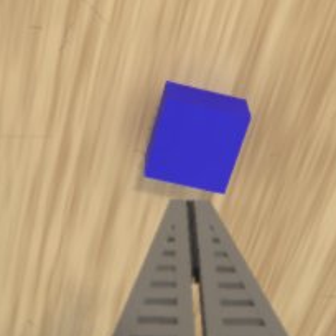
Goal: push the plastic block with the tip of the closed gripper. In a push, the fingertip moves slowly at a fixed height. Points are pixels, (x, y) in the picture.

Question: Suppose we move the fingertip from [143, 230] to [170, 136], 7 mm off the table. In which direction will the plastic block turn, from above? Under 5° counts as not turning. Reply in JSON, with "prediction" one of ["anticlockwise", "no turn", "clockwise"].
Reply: {"prediction": "clockwise"}
